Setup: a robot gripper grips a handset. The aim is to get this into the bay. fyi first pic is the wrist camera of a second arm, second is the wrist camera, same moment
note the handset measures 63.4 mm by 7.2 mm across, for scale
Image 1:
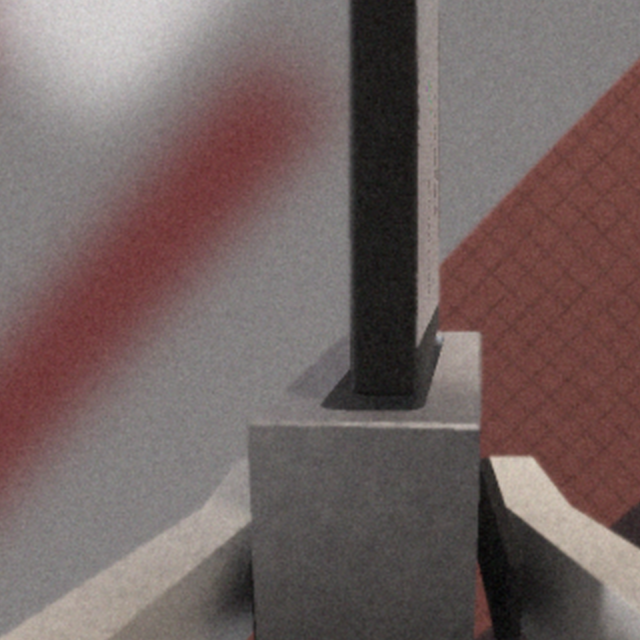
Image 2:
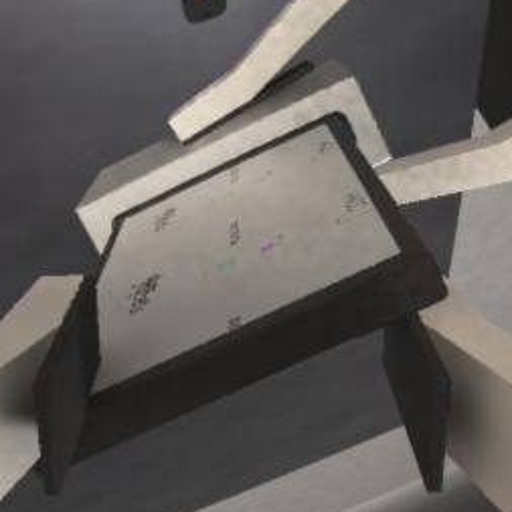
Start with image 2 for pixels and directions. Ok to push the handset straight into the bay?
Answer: Yes. It's lined up and straight, so slide it straight in.

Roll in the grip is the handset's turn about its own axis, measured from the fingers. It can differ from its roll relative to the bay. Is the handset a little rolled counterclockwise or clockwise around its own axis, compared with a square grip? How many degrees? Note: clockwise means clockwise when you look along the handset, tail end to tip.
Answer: Counterclockwise, 26 degrees
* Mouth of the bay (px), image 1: (395, 363)
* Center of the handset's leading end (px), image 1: (404, 355)
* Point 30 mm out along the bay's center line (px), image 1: (395, 149)
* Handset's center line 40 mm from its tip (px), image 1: (404, 69)
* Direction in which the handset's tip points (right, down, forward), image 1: [0.00, 0.95, 0.30]
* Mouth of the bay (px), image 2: (232, 183)
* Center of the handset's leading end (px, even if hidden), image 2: (230, 180)
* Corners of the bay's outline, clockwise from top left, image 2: (106, 220), (342, 106), (361, 147), (127, 258)
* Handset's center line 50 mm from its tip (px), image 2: (229, 227)
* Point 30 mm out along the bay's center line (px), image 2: (232, 209)
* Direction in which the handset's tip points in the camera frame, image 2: [-0.01, -0.37, 0.93]
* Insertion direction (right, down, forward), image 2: [-0.01, -0.37, 0.93]
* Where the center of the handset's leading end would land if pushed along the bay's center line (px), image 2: (230, 179)
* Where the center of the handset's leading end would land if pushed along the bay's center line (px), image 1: (404, 363)
